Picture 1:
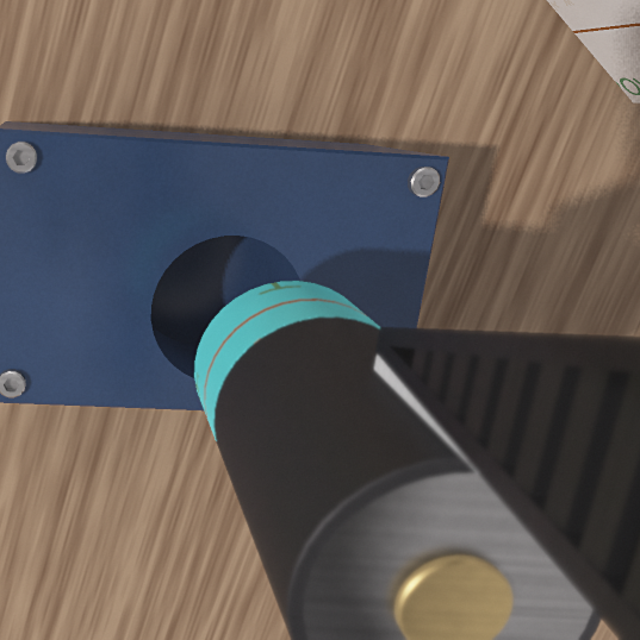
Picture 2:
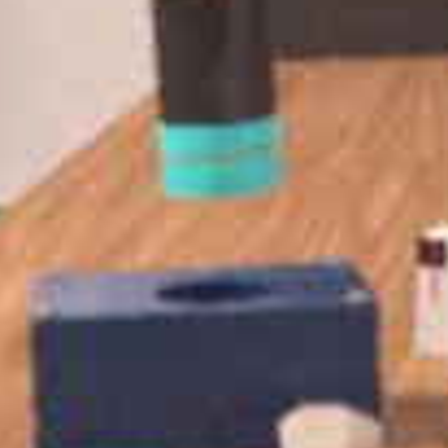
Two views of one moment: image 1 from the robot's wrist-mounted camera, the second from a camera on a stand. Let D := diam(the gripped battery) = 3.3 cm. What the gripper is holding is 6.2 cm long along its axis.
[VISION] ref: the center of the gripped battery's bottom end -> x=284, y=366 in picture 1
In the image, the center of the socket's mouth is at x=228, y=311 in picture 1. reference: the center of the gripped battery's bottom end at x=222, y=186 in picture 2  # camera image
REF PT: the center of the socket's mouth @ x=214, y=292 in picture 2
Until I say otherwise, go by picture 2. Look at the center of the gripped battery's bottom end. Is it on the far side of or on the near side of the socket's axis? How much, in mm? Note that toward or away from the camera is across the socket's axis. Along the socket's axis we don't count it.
near side, 1.0 mm
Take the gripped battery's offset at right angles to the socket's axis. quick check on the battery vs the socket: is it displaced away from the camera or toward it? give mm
toward the camera, 1.0 mm
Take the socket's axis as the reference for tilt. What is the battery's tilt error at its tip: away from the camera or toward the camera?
The tip is off by 2° away from the camera.
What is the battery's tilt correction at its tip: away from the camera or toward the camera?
The tip needs 2° toward the camera.
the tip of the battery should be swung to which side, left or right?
left
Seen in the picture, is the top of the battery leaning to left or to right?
left
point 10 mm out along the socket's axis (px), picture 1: x=239, y=325
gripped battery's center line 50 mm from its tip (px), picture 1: x=403, y=534
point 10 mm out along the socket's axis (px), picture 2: x=213, y=257
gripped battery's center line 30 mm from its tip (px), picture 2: x=215, y=80
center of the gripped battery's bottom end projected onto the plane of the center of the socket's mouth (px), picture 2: x=224, y=292
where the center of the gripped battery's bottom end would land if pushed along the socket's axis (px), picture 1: x=239, y=317
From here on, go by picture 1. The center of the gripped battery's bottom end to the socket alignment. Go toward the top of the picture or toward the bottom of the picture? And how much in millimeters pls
up, 1.4 mm
